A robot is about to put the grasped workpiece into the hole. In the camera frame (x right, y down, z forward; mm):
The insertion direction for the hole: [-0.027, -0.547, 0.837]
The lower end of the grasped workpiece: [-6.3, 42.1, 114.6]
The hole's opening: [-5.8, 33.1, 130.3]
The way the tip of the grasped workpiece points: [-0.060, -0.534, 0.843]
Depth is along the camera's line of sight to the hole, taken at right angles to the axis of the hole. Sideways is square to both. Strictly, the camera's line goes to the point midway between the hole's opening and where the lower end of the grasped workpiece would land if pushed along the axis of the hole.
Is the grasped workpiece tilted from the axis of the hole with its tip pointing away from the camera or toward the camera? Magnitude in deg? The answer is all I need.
Away, 1°
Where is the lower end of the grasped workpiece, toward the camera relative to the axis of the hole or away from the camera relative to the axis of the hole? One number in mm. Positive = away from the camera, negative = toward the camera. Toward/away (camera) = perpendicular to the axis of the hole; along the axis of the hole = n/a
-1.0
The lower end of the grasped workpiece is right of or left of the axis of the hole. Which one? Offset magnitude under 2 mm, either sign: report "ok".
ok
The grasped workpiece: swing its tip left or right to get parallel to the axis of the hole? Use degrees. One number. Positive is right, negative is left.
2
